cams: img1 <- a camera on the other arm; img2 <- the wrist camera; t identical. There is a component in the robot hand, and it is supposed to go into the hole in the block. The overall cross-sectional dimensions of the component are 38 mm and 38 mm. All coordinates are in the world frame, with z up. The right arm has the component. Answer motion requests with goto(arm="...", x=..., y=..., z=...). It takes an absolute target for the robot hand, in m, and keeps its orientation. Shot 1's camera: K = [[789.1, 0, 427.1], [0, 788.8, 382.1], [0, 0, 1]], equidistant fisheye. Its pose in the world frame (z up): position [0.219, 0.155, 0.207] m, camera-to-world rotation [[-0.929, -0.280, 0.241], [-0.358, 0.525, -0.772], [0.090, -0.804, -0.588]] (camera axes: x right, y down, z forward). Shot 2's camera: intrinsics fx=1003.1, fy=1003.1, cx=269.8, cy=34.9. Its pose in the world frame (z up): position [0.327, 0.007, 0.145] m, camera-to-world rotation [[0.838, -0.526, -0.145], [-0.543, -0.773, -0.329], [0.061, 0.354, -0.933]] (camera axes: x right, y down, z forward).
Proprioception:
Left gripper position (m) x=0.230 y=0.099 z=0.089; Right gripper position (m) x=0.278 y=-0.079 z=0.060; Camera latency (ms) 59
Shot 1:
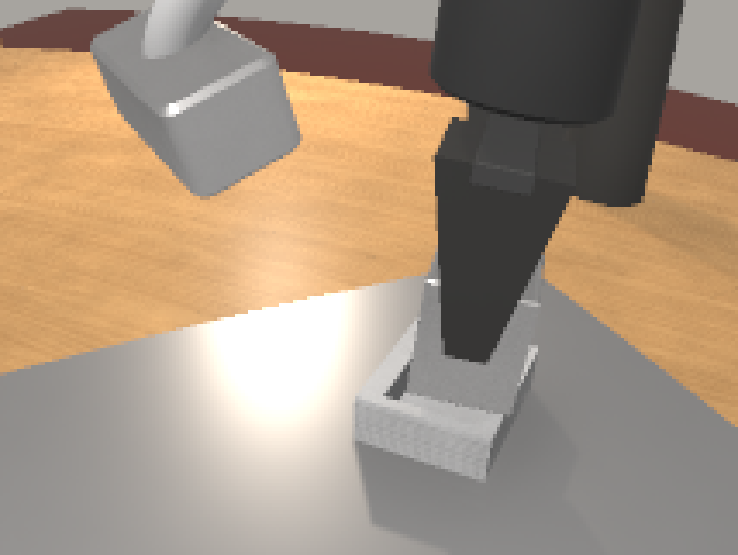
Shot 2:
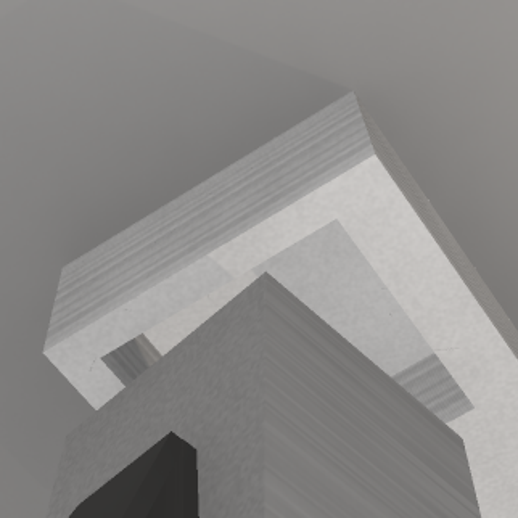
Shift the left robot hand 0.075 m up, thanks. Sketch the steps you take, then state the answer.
Now at x=0.230 y=0.099 z=0.089
Move by x=0.000 y=0.000 z=0.075
x: 0.230 + 0.000 = 0.230
y: 0.099 + 0.000 = 0.099
z: 0.089 + 0.075 = 0.164
=> goto(arm="left", x=0.230, y=0.099, z=0.164)

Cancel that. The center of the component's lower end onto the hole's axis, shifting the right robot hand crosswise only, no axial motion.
goto(arm="right", x=0.283, y=-0.078, z=0.060)

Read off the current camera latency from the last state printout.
59 ms
